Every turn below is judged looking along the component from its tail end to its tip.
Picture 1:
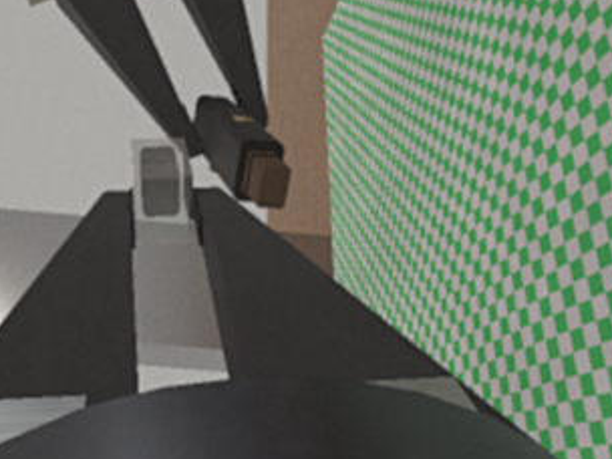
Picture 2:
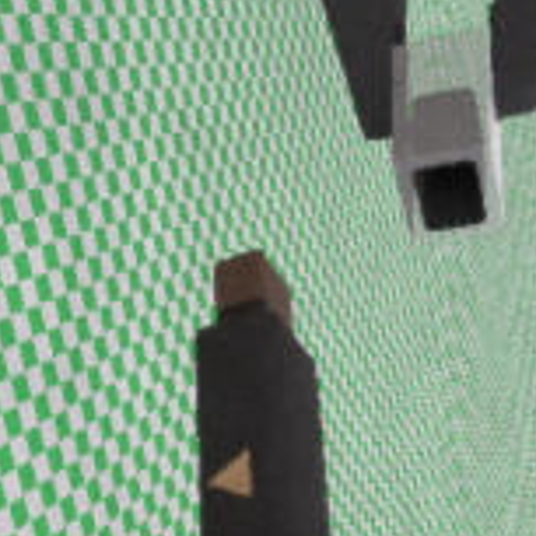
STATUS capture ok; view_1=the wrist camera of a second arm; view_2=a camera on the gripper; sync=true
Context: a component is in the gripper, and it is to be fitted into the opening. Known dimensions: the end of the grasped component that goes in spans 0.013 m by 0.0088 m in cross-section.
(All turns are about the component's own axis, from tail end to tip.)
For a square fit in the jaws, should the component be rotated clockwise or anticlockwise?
clockwise
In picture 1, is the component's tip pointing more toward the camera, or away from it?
toward
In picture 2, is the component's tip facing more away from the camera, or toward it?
away
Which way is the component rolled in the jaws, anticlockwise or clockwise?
anticlockwise
